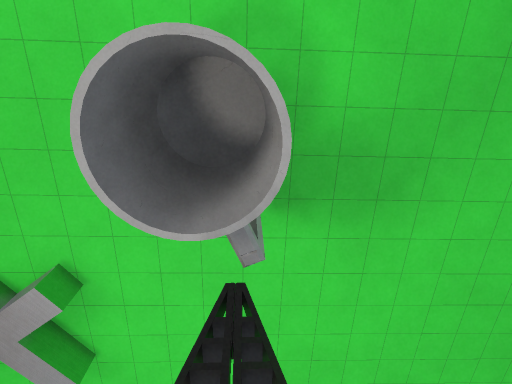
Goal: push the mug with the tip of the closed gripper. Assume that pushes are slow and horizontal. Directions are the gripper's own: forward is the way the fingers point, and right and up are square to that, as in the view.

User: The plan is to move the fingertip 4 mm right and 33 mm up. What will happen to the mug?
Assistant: It slides, and turns counterclockwise by about 5° (seen from above).

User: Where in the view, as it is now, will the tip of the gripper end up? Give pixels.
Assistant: [241, 238]

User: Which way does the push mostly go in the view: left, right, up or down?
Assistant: up

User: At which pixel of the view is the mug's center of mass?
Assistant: [208, 133]

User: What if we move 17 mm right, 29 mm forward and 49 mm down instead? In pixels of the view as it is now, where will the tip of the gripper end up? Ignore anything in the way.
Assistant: [262, 318]

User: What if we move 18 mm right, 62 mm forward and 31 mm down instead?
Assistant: [261, 269]

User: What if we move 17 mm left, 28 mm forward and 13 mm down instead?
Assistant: [211, 277]

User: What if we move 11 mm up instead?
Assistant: [235, 273]

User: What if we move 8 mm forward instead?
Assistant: [236, 280]

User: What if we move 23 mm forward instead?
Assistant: [236, 265]

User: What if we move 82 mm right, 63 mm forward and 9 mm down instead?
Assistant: [342, 243]

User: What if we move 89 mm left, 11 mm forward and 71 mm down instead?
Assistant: [106, 365]
